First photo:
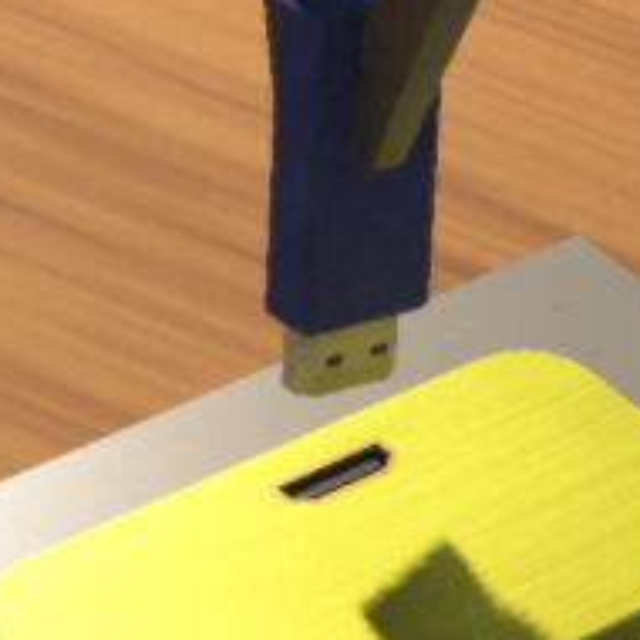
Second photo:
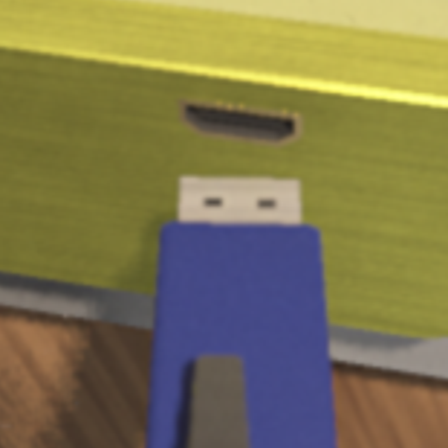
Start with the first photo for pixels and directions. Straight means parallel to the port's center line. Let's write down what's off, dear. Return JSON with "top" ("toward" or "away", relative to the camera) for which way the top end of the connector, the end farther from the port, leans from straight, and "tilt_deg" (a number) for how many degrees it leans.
{"top": "away", "tilt_deg": 11}
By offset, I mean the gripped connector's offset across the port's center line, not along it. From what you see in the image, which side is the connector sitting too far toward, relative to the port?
The right
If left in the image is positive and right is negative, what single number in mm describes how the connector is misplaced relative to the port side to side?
-0.9 mm
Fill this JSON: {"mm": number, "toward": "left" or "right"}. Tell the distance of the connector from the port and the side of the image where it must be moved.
{"mm": 0.9, "toward": "left"}
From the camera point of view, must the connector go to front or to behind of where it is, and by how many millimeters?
To front, 2.1 mm
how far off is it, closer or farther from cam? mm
farther, 2.1 mm
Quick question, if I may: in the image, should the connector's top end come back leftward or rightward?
It should come back 4° leftward.
